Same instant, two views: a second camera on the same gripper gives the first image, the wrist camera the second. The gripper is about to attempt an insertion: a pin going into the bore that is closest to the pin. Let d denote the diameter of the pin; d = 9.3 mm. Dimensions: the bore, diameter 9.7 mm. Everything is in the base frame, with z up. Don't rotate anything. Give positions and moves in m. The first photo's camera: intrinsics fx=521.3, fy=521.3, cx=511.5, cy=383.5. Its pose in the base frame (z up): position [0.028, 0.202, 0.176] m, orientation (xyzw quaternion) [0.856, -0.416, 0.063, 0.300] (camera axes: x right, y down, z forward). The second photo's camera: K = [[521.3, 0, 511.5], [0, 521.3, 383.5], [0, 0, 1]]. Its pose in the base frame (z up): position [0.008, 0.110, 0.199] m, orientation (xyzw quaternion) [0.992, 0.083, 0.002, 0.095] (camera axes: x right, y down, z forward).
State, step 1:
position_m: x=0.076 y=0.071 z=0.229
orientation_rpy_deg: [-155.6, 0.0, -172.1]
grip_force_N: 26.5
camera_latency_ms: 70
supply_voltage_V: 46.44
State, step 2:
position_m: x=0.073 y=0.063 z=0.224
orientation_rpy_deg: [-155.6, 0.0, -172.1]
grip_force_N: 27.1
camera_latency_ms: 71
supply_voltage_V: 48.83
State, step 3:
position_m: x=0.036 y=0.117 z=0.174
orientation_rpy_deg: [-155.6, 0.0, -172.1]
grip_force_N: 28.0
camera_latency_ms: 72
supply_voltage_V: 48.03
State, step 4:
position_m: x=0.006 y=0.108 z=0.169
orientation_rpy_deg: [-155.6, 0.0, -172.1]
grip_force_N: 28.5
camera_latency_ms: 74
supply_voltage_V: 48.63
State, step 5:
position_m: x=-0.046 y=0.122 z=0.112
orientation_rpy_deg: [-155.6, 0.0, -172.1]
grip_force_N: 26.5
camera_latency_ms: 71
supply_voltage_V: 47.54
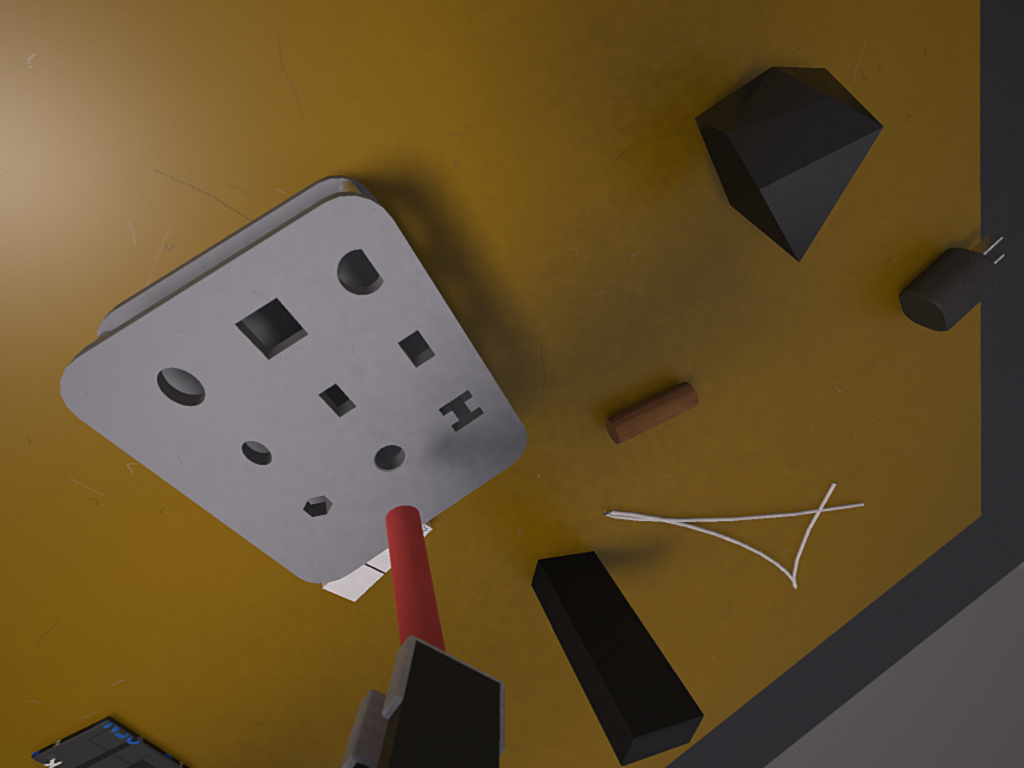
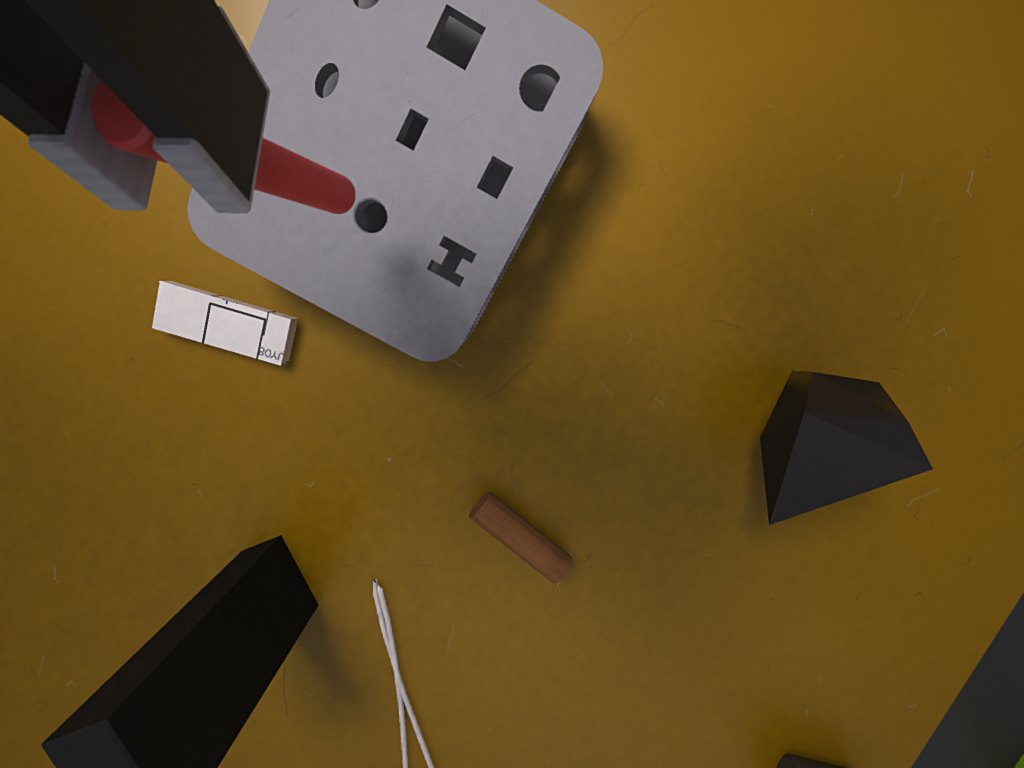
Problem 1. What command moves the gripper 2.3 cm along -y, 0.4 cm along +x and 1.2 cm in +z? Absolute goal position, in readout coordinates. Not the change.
x=-0.042 y=0.099 z=0.124
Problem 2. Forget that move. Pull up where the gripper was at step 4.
x=0.006 y=0.108 z=0.169
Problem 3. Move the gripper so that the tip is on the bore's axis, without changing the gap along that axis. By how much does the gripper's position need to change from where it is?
x=0.000 y=-0.002 z=0.000
